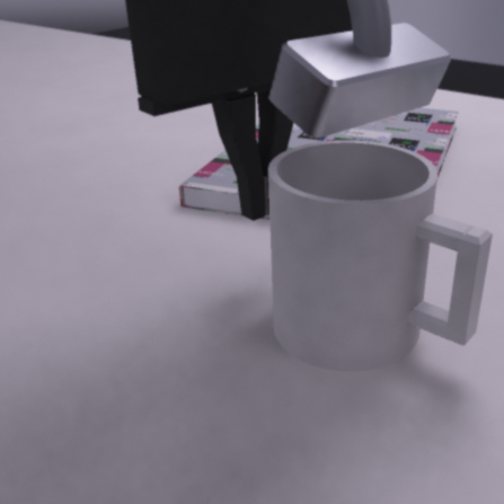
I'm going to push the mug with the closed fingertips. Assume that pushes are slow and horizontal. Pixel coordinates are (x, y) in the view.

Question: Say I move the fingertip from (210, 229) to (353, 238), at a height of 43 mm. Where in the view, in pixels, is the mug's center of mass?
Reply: (360, 266)

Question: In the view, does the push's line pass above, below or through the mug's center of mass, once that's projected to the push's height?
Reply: Above it

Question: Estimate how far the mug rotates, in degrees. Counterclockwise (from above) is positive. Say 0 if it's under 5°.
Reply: -34
